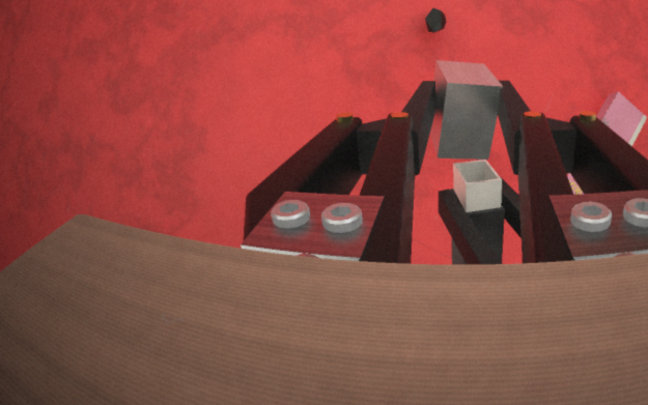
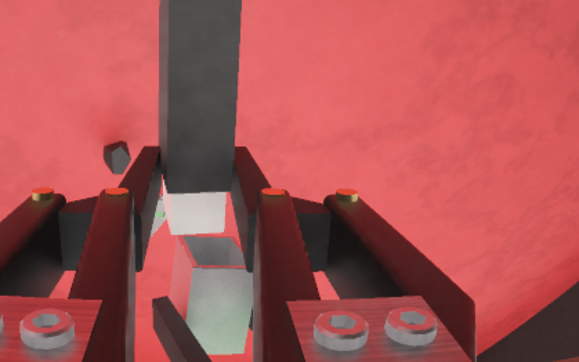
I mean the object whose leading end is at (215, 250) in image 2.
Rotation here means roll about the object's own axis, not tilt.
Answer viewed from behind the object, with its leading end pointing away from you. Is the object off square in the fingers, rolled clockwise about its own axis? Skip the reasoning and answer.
no
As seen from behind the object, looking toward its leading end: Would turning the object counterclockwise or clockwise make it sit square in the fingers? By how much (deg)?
12° clockwise
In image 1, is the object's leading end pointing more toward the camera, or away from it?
away
